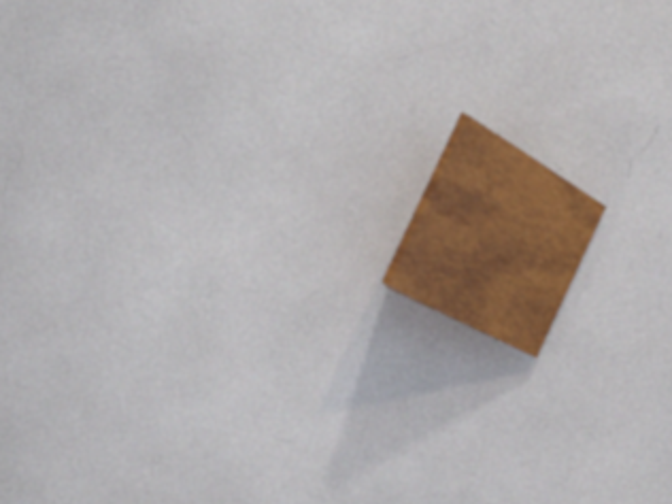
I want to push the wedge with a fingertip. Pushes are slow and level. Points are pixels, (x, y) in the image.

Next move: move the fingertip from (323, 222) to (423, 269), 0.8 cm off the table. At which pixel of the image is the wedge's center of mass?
(478, 234)

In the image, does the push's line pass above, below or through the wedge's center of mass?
Below it

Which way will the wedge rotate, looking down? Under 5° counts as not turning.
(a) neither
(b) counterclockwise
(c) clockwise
b
